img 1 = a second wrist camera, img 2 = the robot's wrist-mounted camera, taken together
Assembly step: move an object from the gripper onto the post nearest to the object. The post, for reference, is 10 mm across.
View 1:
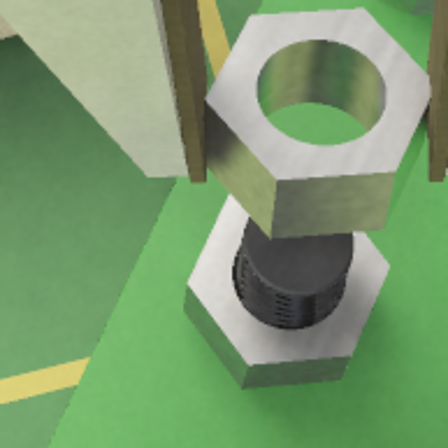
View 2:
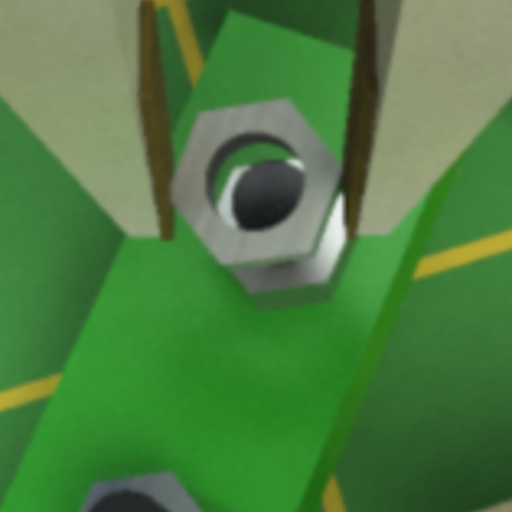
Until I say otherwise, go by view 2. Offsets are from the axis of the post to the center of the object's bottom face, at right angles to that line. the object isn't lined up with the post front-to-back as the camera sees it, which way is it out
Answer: forward, toward the camera

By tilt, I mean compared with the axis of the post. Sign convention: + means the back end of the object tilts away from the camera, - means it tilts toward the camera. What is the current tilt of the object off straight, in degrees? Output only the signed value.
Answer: -14
